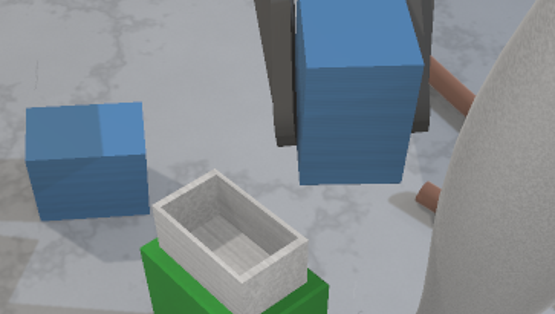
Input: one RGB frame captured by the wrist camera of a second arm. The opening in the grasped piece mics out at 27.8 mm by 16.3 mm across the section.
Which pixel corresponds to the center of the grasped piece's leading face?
[343, 136]

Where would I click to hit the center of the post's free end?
[227, 222]

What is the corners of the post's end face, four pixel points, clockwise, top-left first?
[151, 205], [214, 168], [308, 240], [242, 283]

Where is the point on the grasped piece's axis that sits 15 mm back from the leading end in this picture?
[350, 67]

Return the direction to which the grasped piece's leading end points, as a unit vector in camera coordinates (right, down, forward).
[0.05, 0.64, 0.77]

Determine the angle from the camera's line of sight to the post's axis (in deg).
46.5

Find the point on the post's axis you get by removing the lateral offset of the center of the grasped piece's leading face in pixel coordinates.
[227, 215]

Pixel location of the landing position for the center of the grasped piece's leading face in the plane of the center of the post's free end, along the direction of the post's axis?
[342, 142]

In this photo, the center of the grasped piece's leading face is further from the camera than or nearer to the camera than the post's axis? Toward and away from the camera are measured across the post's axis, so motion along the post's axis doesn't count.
further

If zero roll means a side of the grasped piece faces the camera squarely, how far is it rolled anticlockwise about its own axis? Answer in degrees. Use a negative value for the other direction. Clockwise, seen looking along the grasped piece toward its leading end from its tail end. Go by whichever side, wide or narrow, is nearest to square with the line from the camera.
8.6

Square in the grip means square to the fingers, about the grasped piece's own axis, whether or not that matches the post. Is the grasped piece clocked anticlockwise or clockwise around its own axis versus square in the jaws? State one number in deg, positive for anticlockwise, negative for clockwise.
3.2

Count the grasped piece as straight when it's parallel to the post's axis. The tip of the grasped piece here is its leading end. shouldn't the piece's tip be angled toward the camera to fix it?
no

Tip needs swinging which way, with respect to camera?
Away from the camera.

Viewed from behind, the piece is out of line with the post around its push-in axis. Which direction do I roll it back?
Counterclockwise

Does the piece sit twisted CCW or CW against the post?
It sits twisted 39.8° CW.

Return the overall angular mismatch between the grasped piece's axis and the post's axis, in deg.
2.5
